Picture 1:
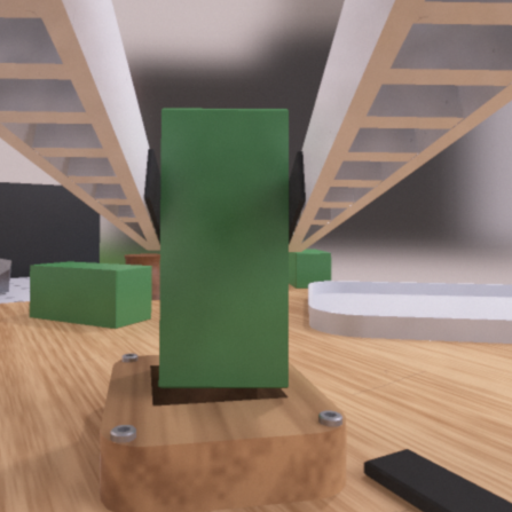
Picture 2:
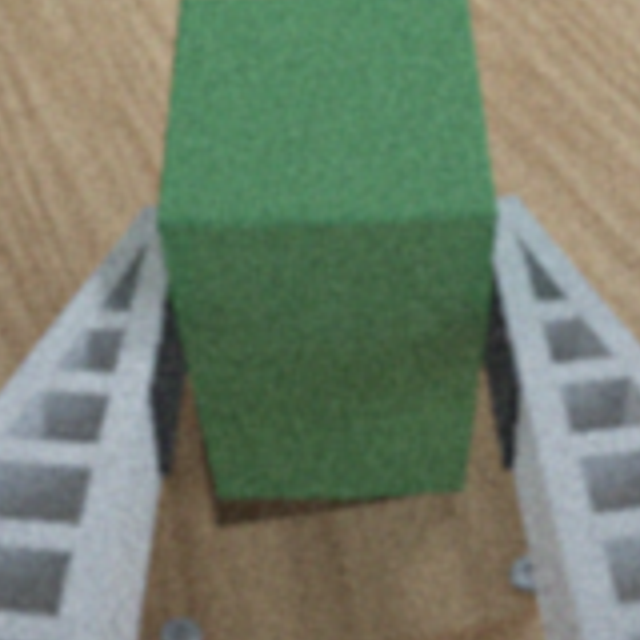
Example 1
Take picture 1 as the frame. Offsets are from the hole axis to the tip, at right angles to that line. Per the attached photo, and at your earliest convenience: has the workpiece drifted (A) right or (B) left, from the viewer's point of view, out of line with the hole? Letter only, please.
A
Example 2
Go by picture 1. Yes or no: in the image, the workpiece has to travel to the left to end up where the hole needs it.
Yes
